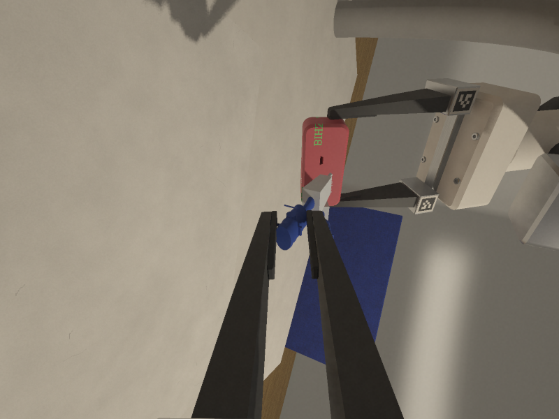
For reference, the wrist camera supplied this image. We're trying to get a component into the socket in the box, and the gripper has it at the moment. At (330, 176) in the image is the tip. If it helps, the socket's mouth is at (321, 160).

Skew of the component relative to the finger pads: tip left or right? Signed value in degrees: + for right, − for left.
26
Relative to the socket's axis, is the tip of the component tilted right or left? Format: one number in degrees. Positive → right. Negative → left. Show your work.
Tip at (330, 176)
50 mm back along its center line: (291, 227)
If it were straight, that would be at (347, 236)
The difference has a component of 51.8 px left
At about 2.46 px/mm, that's 51.8 / 2.46 = 21.1 mm
Its back end leans asin(21.1 / 50) = 25° that way, so its tip points right
Answer: 25
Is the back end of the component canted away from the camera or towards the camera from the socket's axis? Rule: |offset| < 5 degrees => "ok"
Towards
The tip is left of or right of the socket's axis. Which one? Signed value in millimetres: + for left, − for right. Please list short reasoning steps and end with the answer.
Tip at (330, 176), socket at (321, 160)
Gap along the axis ≈ 28.5 mm
Pushed straight in, it lands at (324, 155)
Its miss has a component of 4.5 px right
Scale that way ≈ 1.58 px/mm
Offset = 4.5 / 1.58 = 2.8 mm
Answer: -2.8
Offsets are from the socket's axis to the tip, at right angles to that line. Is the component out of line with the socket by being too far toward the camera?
Yes
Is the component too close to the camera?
Yes.
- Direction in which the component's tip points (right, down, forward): [0.46, -0.50, 0.73]
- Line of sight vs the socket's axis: 26 degrees
